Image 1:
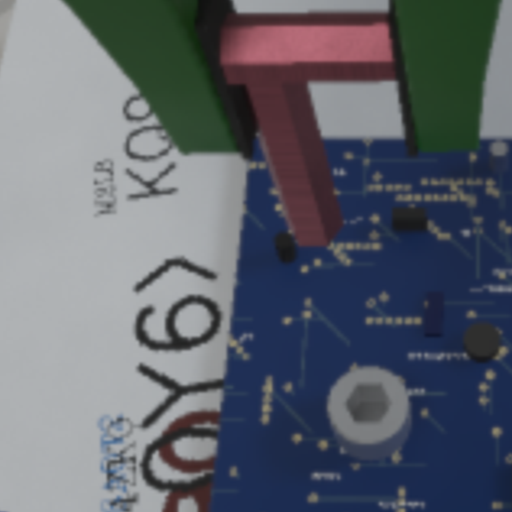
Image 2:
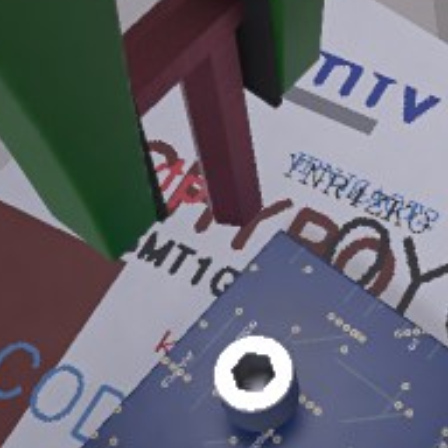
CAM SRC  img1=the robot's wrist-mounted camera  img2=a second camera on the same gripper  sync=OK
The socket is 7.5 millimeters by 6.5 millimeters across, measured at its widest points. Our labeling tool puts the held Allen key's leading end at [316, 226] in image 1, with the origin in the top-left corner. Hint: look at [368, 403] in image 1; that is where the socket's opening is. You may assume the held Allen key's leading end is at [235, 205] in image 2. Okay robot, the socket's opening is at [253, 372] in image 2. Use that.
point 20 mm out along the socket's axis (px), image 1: [358, 356]
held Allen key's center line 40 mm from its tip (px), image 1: [257, 28]
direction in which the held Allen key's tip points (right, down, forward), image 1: [0.02, 0.53, 0.85]
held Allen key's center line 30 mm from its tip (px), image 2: [205, 57]
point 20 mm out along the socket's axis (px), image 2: [235, 320]
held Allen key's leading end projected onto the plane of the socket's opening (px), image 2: [282, 372]
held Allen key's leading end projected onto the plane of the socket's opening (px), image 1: [351, 381]
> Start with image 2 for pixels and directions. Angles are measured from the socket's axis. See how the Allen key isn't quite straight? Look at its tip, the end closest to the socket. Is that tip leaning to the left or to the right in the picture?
Left
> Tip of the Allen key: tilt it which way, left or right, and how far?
2° to the right
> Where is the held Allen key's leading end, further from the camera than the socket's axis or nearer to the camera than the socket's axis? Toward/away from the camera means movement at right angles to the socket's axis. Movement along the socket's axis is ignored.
nearer
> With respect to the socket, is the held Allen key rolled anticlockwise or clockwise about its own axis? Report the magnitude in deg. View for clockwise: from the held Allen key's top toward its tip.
0°
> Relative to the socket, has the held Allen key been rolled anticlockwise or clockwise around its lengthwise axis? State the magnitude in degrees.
0°
